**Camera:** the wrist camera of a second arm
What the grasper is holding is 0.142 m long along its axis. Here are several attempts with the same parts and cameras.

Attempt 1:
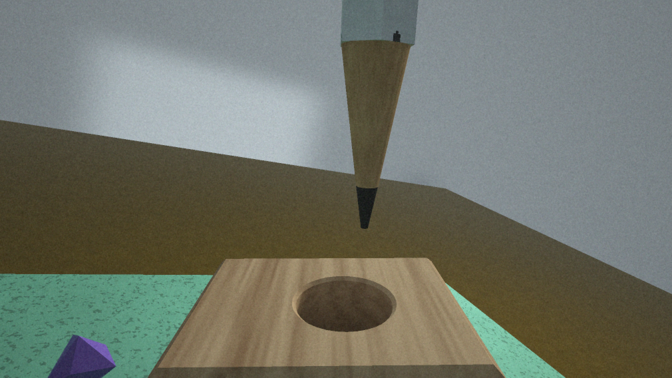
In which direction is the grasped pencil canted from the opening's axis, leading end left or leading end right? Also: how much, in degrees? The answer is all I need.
left, 2°
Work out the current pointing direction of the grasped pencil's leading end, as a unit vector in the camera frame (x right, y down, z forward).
[-0.04, 0.97, 0.23]

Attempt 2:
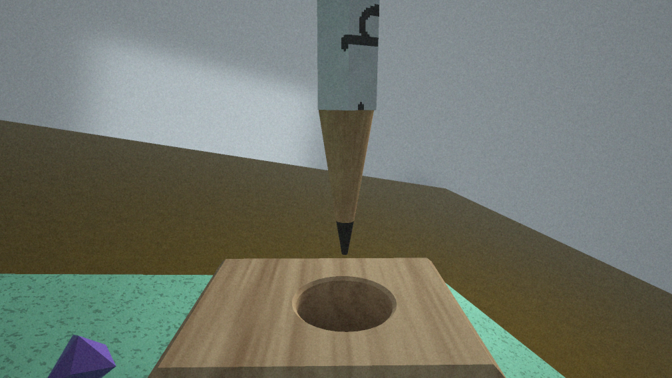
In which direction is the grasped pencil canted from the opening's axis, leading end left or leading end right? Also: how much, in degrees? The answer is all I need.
0°
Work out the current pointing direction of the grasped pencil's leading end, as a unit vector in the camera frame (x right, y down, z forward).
[0.00, 0.97, 0.23]

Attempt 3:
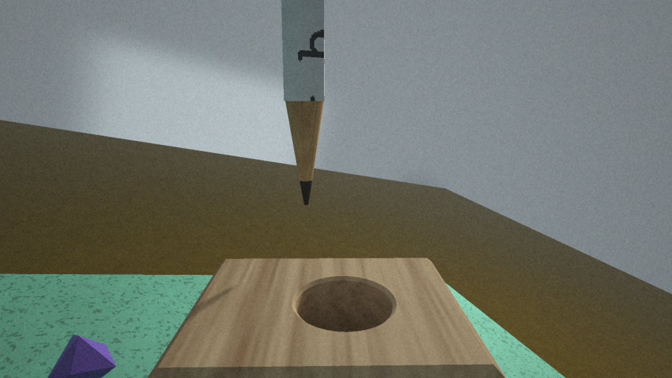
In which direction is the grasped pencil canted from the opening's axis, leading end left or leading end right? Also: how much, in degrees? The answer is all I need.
0°
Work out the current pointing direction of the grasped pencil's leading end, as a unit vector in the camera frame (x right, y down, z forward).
[0.00, 0.97, 0.23]

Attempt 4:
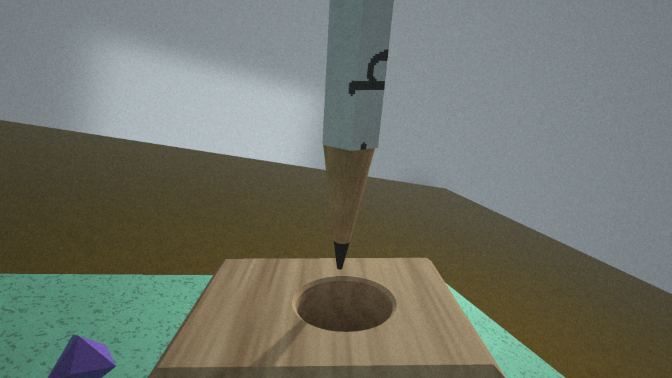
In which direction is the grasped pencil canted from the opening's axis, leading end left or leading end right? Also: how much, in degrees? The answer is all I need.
left, 3°
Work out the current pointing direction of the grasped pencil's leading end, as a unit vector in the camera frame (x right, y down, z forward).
[-0.06, 0.93, 0.37]

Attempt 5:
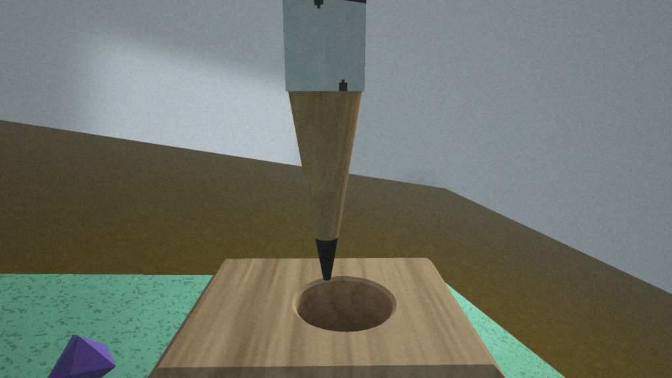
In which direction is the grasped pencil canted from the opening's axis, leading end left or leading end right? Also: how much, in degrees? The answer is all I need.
0°
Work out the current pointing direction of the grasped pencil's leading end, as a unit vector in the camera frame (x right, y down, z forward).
[0.00, 0.97, 0.24]

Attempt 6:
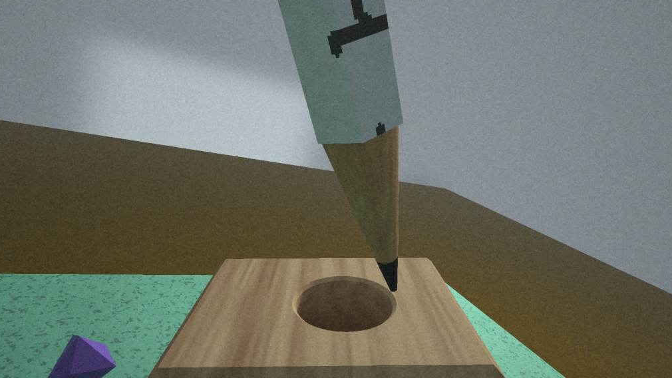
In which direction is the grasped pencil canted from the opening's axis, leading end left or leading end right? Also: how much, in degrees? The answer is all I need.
right, 12°
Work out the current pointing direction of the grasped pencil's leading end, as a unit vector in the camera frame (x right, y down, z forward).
[0.23, 0.85, 0.47]

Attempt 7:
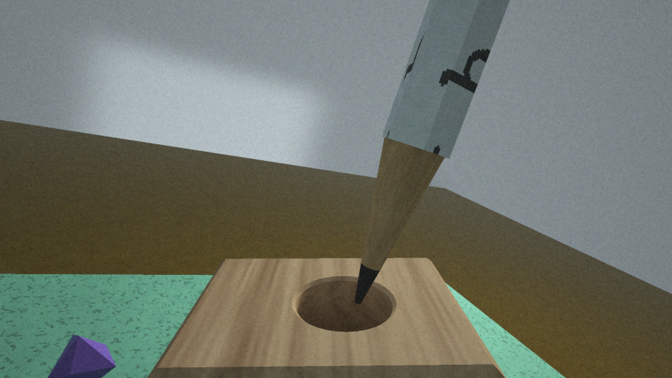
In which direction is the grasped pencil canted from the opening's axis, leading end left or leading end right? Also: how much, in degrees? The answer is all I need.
left, 18°
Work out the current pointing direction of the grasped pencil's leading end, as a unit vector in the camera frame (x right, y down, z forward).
[-0.32, 0.94, 0.15]

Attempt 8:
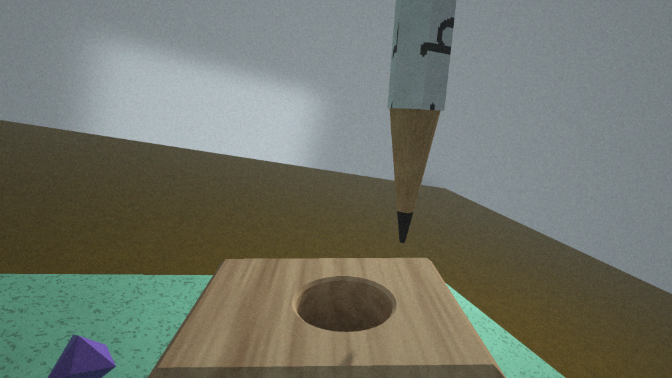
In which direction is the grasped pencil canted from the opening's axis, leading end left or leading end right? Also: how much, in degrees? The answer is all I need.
left, 3°
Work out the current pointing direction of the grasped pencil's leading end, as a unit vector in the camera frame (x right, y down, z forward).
[-0.05, 0.98, 0.20]
